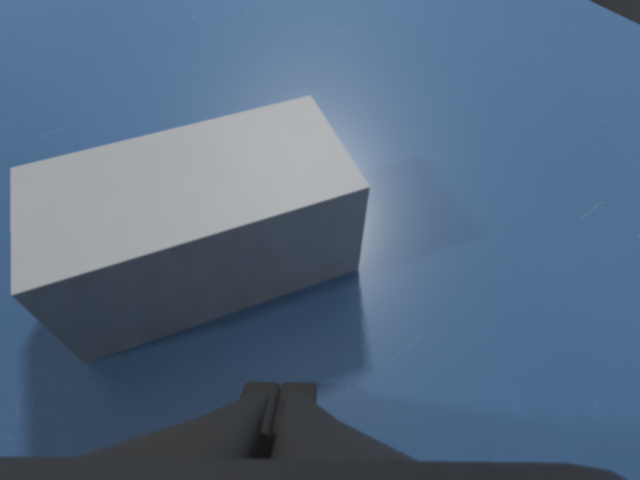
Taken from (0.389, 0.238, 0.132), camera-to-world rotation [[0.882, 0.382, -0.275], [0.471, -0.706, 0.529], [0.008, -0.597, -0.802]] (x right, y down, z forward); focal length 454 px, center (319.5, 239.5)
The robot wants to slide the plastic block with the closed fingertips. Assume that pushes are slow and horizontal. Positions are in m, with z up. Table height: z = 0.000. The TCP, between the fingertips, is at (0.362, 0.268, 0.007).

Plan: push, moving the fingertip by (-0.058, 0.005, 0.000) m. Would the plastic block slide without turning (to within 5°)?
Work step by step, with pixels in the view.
The push goes from (280, 400) to (127, 297).
In the view, it goes mostly left.
The center of mass is at (202, 223). Projected to the push's height, it's at (210, 249).
The push's line passes below the center of mass.
Pushing left, below the center of mass, turns it clockwise.
Answer: No
